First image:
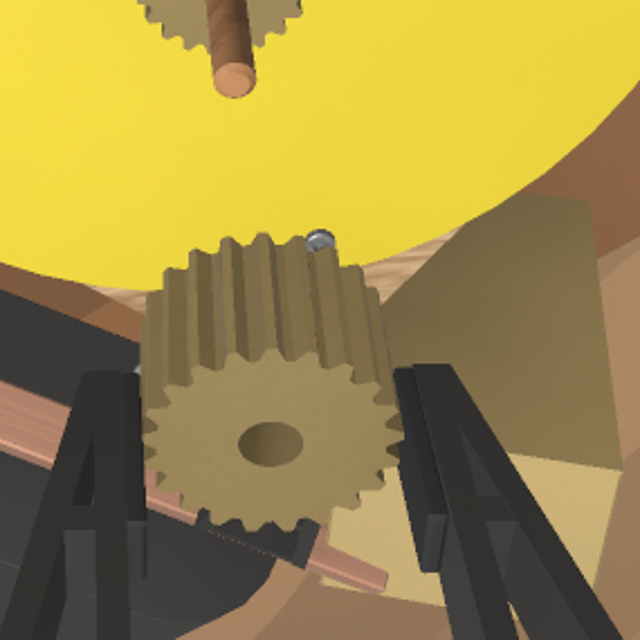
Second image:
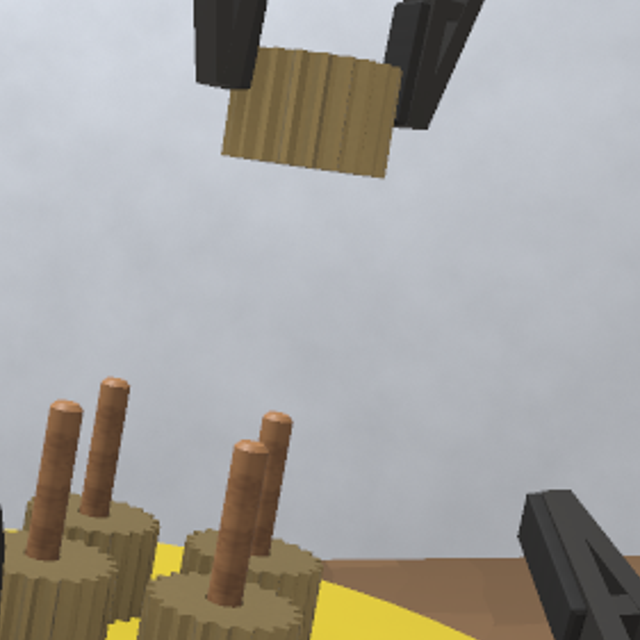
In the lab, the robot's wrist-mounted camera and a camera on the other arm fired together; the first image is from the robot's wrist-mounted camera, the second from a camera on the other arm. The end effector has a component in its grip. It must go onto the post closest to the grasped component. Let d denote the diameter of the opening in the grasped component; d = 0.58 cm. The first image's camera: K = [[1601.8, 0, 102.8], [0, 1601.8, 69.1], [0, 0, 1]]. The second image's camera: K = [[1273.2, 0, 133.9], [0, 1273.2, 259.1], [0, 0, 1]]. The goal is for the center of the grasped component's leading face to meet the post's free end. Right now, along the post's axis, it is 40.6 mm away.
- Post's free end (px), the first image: [235, 84]
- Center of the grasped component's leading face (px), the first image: [261, 325]
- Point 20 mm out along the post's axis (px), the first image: [247, 190]
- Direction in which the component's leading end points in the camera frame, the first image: [0.03, -0.56, 0.83]
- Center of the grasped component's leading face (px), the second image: [302, 166]
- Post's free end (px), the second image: [252, 442]
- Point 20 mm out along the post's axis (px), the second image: [276, 308]
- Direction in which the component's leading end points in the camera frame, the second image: [-0.14, 0.99, 0.08]
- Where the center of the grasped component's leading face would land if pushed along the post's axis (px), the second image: [253, 443]
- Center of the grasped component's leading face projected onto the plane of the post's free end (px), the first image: [235, 85]
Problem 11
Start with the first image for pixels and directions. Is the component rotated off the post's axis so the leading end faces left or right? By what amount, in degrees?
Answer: 1.4 degrees right
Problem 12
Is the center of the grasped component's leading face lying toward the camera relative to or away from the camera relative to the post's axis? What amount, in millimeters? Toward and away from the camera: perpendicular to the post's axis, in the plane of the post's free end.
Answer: 0 mm
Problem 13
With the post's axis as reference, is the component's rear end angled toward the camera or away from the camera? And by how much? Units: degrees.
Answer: 0.2 degrees toward
